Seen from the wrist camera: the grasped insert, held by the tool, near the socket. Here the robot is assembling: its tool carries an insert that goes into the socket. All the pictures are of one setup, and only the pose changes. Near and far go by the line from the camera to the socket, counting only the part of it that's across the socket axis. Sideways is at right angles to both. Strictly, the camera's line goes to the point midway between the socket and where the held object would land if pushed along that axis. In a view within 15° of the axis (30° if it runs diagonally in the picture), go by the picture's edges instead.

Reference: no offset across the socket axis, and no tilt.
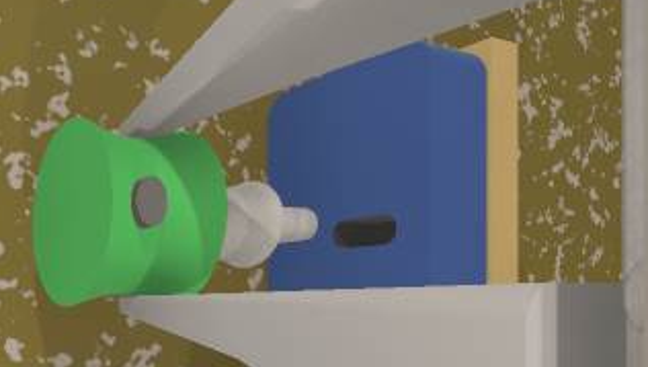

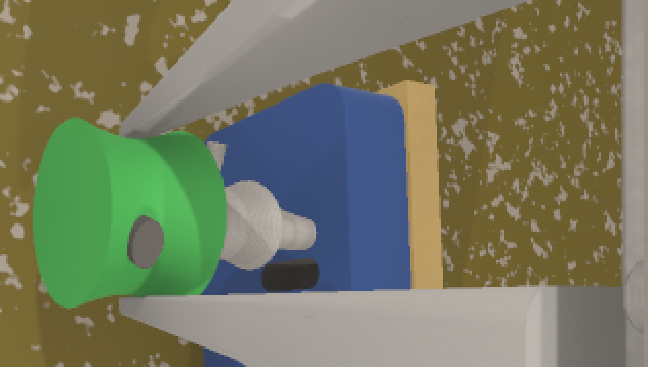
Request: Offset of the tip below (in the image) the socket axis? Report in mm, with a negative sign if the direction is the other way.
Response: -11.2
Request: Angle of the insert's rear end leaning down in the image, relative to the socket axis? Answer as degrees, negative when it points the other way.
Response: 0
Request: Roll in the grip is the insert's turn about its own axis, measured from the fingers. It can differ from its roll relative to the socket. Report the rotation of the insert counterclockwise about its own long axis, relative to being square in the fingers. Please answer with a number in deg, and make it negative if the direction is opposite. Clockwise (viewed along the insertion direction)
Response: -21
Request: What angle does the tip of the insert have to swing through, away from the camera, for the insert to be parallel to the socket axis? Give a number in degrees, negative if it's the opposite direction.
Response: 2

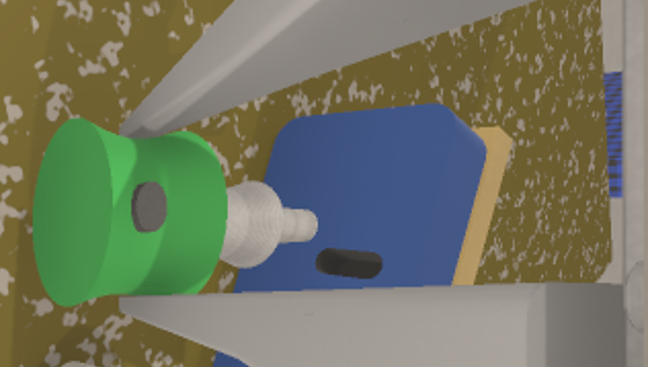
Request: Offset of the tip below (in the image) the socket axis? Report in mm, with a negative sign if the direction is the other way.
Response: -1.4
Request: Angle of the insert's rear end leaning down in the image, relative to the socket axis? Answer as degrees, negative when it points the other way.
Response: 17
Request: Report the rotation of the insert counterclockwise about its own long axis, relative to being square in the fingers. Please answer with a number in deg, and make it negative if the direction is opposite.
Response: -3
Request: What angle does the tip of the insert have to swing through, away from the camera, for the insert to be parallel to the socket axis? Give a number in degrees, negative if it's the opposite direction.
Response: 7

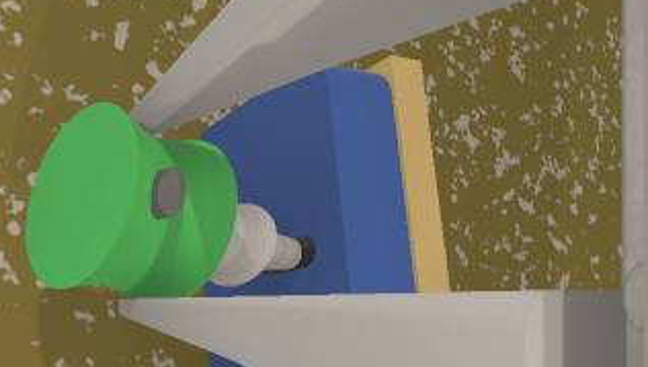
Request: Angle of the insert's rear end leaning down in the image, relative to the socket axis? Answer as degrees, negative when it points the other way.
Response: -11
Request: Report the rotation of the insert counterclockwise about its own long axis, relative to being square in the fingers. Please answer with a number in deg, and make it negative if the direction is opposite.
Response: -1
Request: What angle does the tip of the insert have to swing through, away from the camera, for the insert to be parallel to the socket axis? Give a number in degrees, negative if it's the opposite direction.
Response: -8

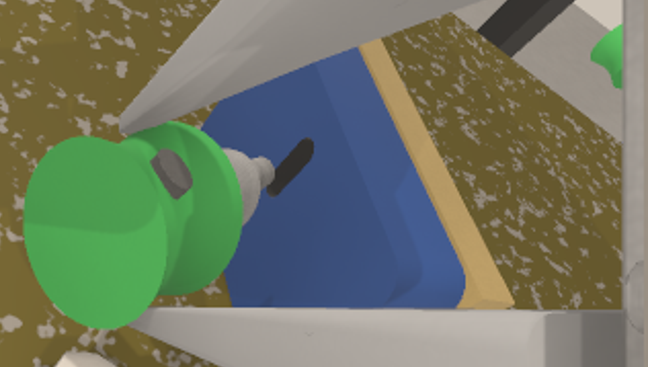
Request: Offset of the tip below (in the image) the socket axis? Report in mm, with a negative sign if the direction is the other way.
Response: 6.2
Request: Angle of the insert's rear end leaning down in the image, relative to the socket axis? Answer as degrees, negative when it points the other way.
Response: 15
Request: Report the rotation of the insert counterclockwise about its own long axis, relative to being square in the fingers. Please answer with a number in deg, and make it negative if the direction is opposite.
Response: 27
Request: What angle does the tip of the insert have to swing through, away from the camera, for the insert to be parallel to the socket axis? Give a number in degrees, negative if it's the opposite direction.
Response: -27

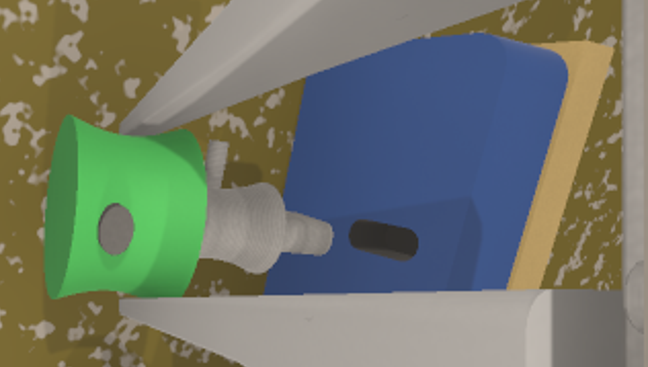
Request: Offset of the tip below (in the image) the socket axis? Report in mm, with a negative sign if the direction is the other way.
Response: -0.5
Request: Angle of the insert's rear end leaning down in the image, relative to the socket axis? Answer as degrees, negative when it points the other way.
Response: -2
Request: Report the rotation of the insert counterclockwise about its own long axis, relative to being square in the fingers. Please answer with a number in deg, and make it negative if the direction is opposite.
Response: -17
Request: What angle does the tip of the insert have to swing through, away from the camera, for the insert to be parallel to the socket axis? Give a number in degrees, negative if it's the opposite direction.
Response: 13

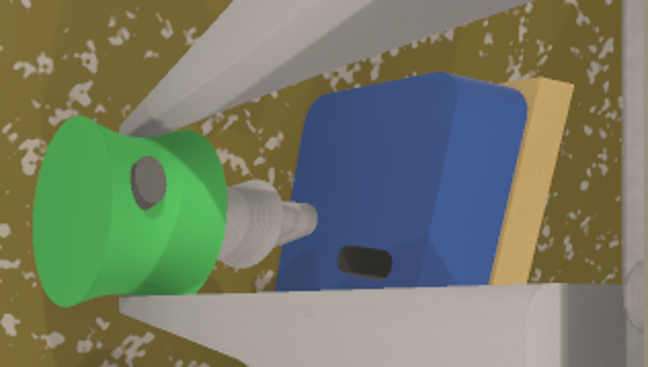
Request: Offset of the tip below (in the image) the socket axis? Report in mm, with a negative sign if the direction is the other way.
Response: -5.9
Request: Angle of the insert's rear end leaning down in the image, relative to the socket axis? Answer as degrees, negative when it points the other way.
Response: 3
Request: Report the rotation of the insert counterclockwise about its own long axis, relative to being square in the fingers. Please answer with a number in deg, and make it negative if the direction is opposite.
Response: 11
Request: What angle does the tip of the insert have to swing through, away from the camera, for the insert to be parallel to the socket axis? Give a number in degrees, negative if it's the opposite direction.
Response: -8

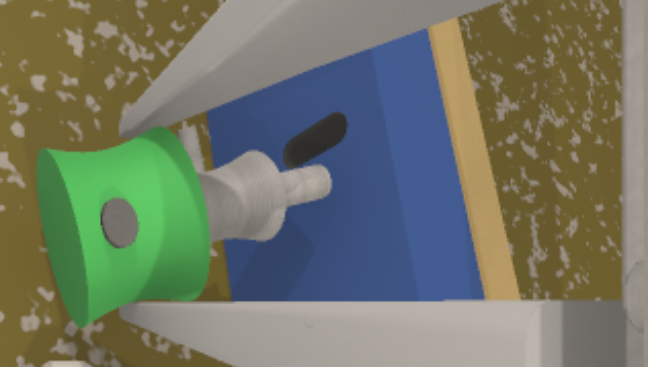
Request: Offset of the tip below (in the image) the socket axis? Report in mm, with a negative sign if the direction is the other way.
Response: 9.3
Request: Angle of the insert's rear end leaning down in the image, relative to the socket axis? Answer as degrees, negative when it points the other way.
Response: 17
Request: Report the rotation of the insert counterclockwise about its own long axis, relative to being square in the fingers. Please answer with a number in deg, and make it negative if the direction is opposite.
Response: -2
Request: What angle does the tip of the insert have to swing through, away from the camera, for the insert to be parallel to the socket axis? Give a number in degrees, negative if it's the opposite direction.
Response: 10
